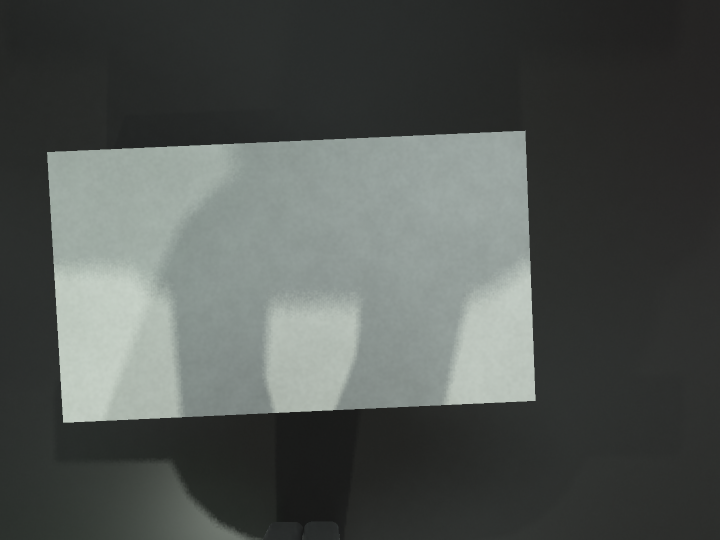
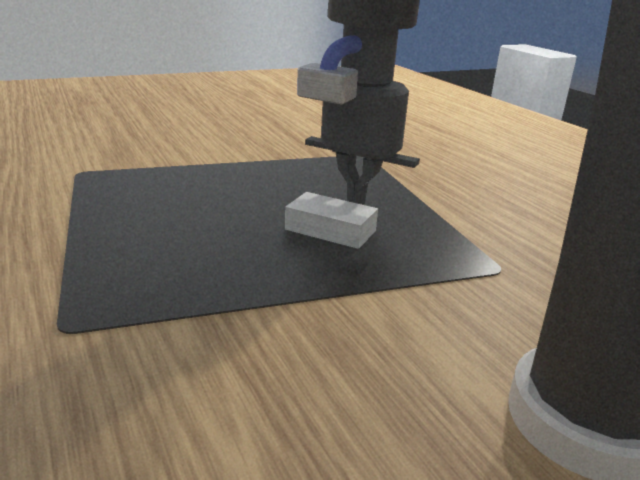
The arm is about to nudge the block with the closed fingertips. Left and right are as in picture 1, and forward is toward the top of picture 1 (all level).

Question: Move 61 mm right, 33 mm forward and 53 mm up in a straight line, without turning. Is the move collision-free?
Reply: Yes.
